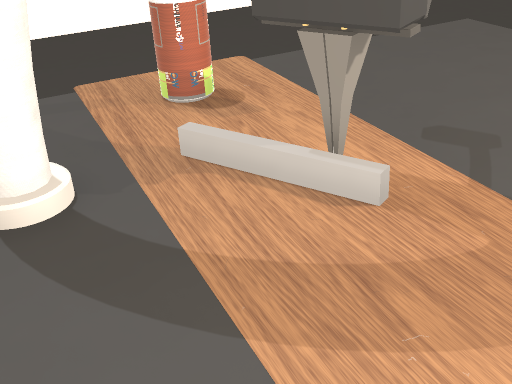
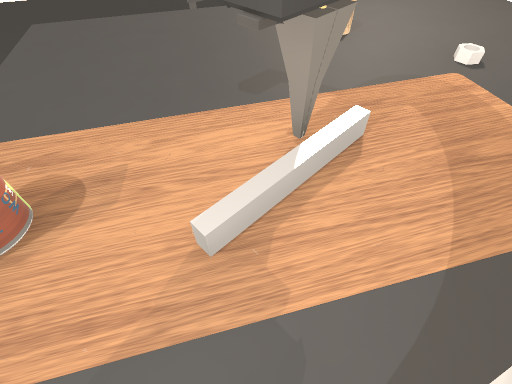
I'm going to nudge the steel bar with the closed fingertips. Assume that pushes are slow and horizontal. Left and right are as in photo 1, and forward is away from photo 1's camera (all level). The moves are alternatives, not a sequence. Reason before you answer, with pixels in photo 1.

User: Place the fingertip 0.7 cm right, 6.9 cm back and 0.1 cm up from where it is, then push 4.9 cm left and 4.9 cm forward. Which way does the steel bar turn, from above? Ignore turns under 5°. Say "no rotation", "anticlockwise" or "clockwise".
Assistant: Center of mass: (274, 159)
Path: (355, 196) to (289, 172)
Looking along the push, its line passes 0.5 cm left of the center of mass.
The fingertip meets that side 80° from head-on, so it slides along it, and the force ends up near the center of mass.
Answer: no rotation

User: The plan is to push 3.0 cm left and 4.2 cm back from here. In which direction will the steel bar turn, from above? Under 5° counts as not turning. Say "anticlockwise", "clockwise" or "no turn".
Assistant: Center of mass: (274, 159)
Path: (336, 160) to (306, 184)
Looking along the push, its line passes 4.4 cm left of the center of mass.
Pushing on the left turns it clockwise.
Answer: clockwise

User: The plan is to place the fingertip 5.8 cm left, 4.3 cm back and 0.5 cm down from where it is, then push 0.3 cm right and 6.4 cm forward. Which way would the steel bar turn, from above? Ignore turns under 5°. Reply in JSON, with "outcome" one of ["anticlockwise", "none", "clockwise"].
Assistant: Center of mass: (274, 159)
Path: (272, 191) to (274, 158)
Looking along the push, its line passes 0.1 cm left of the center of mass.
That leaves almost no lever to turn it.
Answer: {"outcome": "none"}

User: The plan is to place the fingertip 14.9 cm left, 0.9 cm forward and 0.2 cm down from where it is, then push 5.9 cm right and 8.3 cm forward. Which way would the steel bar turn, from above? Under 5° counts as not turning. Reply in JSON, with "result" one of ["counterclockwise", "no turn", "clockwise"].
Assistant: Center of mass: (274, 159)
Path: (171, 167) to (238, 129)
Looking along the push, its line passes 8.3 cm left of the center of mass.
Pushing on the left turns it clockwise.
Answer: {"result": "clockwise"}

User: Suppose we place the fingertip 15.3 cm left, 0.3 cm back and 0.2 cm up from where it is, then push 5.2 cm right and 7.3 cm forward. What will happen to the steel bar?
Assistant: Center of mass: (274, 159)
Path: (164, 170) to (225, 135)
Looking along the push, its line passes 7.9 cm left of the center of mass.
Pushing on the left turns it clockwise.
Answer: It slides, and turns clockwise by about 20° (seen from above).

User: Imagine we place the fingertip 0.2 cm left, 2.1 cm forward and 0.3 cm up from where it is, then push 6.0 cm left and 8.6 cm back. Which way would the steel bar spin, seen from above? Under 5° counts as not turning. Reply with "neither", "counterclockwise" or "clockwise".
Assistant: Center of mass: (274, 159)
Path: (331, 148) to (267, 196)
Looking along the push, its line passes 3.0 cm left of the center of mass.
Pushing on the left turns it clockwise.
Answer: clockwise
